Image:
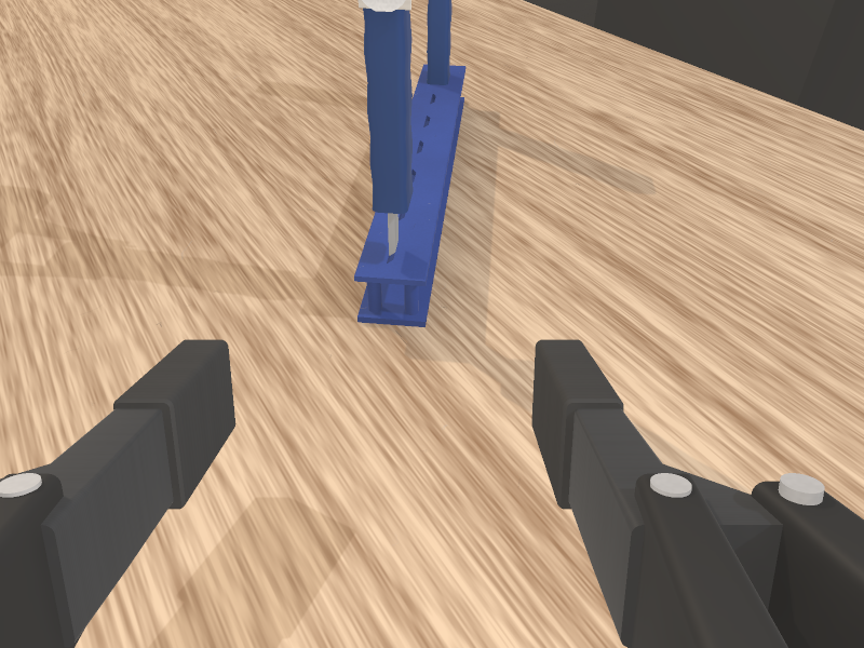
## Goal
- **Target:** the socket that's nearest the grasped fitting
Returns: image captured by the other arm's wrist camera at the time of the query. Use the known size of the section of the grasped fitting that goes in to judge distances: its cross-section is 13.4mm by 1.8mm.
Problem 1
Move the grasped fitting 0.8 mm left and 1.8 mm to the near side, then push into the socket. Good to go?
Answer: Not yet. That move goes the wrong way. Shift the grasped fitting 0.8 mm left and 1.8 mm to the far side. Then push it straight in.
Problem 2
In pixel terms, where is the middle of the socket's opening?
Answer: (392, 252)
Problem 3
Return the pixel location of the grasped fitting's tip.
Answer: (394, 245)
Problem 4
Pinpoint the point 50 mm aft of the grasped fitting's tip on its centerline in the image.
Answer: (390, 104)
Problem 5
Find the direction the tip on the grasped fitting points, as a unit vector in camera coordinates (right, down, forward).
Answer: [-0.01, 0.76, 0.65]
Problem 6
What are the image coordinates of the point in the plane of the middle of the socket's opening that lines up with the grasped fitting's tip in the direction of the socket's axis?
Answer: (394, 255)
